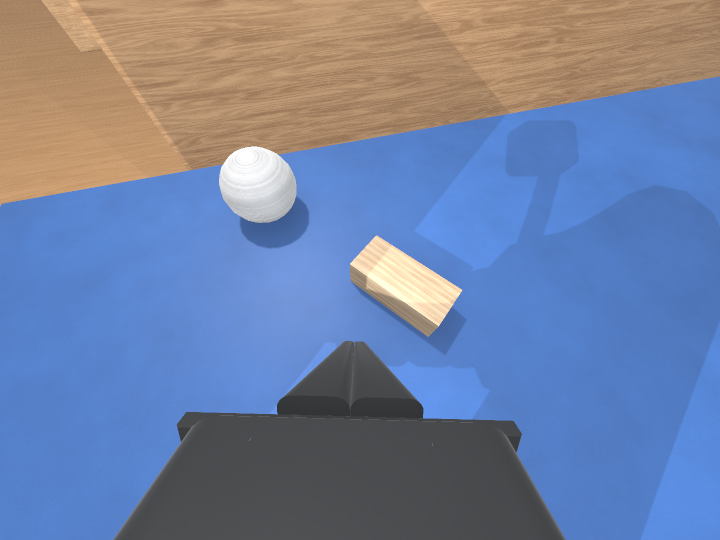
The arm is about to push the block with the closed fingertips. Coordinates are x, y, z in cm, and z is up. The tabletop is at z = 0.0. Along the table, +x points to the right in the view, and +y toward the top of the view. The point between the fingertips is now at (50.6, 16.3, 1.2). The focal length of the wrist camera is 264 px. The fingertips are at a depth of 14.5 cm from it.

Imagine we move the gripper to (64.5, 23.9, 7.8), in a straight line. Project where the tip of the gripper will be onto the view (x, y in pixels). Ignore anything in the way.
(650, 152)

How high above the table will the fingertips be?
7.8 cm

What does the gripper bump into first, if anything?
Nothing
